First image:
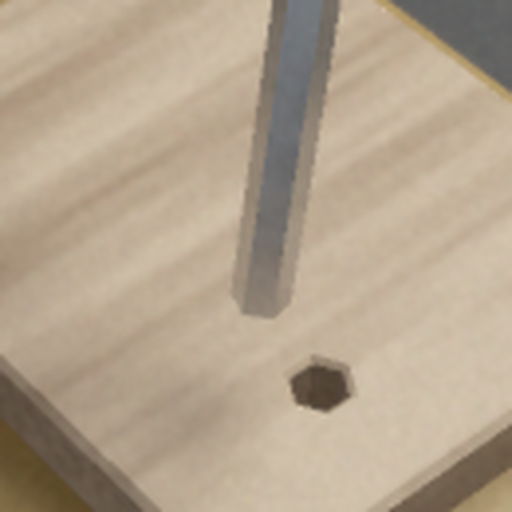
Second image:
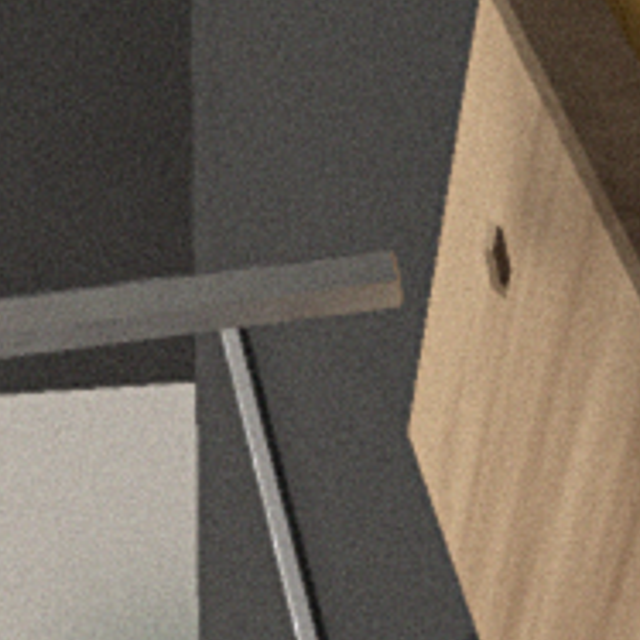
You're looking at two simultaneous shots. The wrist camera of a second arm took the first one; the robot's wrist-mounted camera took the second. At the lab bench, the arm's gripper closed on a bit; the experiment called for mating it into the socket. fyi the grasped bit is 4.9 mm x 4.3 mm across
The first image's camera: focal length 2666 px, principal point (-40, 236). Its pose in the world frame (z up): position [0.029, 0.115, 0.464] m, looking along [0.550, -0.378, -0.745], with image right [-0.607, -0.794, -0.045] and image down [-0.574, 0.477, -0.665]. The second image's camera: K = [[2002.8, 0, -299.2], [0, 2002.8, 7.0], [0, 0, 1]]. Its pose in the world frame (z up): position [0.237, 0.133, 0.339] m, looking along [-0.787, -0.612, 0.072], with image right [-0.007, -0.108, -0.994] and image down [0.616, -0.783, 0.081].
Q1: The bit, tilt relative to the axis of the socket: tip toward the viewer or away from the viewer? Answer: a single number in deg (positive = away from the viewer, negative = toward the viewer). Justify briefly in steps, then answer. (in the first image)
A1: If it were straight, the bit would be seen about 40° from end-on
It's seen about 44° from end-on
Its rear end leans 44 - 40 = 4° away from the viewer, so its tip points toward the viewer
So: -4

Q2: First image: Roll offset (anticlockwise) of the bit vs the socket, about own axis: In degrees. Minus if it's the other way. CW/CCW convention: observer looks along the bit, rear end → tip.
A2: 10

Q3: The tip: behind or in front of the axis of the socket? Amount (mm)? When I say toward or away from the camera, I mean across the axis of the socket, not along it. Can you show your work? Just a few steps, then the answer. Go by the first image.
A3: The first image: tip at (260, 300), socket at (319, 384)
The second image: tip at (394, 276), socket at (497, 258)
Let g be the gap along the axis, d the offset away from the first image's camera, and s the offset to the right in the first image
s ≈ -5.3 mm
In the first image it looks 6.2 mm out along the axis: 0.63 g + 0.78 d + 0.01 s = 6.2
In the second image it looks 7.4 mm out along the axis: 0.96 g + 0.01 d + 0.29 s = 7.4
Solving: g = 9.3 mm, d = 0.5 mm
So: 0.5 mm behind

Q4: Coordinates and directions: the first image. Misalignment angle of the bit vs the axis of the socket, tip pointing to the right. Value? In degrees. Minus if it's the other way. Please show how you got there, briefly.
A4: Tip at (260, 300)
20 mm back along its center line: (288, 117)
If it were straight, that would be at (270, 128)
The difference has a component of 16.9 px to the right
At about 13.42 px/mm, that's 16.9 / 13.42 = 1.3 mm
Its rear end leans asin(1.3 / 20) = 4° that way, so its tip points to the left
So: -4

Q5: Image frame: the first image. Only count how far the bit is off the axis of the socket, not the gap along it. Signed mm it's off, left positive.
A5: 5.3 mm

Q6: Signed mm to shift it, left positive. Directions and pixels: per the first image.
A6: -5.3 mm
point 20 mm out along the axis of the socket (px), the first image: (333, 222)
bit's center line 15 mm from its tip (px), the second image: (195, 302)
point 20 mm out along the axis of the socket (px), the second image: (238, 277)
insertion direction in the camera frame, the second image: [0.99, -0.08, -0.07]
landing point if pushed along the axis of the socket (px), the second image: (519, 267)
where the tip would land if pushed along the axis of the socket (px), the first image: (256, 373)

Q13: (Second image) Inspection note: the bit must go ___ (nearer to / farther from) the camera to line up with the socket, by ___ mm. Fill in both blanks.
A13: Farther from, 5.3 mm

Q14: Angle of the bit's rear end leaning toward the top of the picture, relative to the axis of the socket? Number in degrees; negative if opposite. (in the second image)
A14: -3

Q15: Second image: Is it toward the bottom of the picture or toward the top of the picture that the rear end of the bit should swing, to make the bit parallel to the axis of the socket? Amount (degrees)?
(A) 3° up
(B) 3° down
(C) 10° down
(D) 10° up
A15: A
